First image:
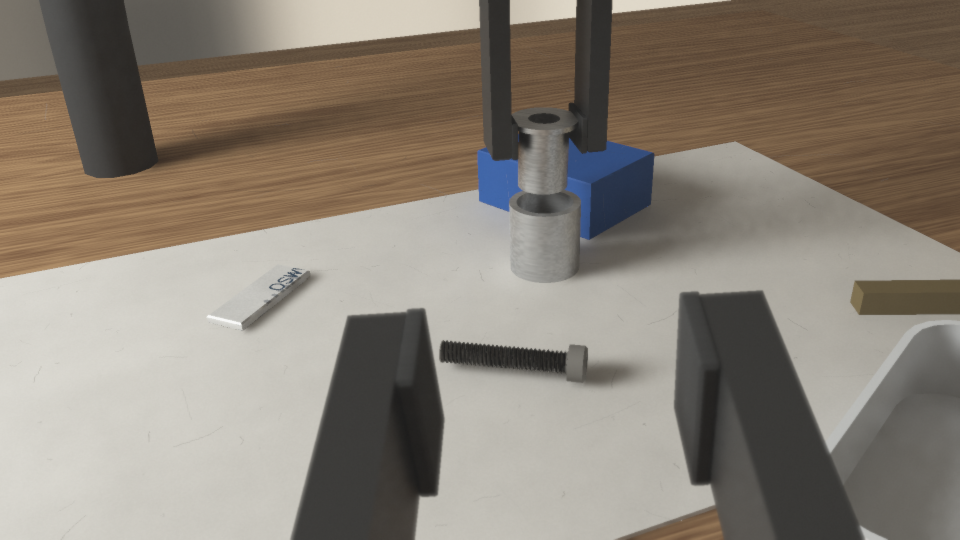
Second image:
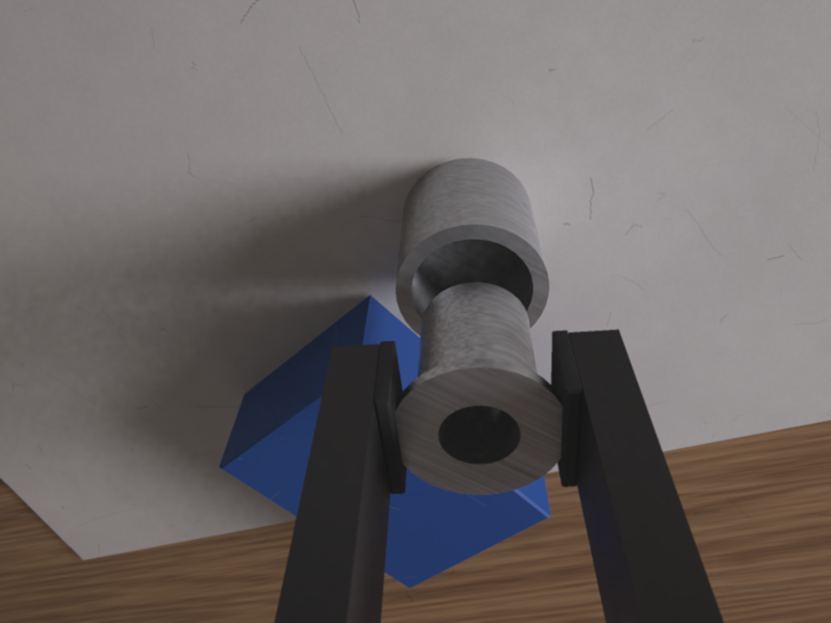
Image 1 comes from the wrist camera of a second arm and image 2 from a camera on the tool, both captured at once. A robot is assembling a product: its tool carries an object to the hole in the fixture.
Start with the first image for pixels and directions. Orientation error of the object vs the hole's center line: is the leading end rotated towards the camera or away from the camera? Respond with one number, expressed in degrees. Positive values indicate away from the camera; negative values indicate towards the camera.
+1
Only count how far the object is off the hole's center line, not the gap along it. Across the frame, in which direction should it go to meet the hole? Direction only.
right
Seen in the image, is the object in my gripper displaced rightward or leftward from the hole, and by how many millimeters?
Leftward, 1.0 mm
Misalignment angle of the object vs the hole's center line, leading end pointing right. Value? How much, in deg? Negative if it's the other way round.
-1
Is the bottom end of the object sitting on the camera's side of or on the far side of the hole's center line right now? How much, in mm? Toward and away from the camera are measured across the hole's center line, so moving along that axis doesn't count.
far side, 3.9 mm
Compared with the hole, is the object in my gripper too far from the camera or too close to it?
It's too far from the camera.
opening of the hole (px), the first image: (544, 201)
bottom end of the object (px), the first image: (542, 184)
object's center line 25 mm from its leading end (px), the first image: (543, 125)
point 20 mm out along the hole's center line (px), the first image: (545, 155)
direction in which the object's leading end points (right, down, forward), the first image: [0.01, 0.87, 0.49]
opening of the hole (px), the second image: (471, 292)
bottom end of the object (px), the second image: (474, 327)
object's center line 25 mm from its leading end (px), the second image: (478, 422)
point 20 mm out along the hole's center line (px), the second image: (476, 359)
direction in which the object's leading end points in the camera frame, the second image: [0.05, -0.57, 0.82]
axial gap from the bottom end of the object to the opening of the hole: 5.9 mm
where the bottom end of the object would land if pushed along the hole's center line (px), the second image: (473, 309)
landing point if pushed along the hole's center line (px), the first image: (542, 197)
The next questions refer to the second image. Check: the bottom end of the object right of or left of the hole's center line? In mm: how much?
right, 0.1 mm
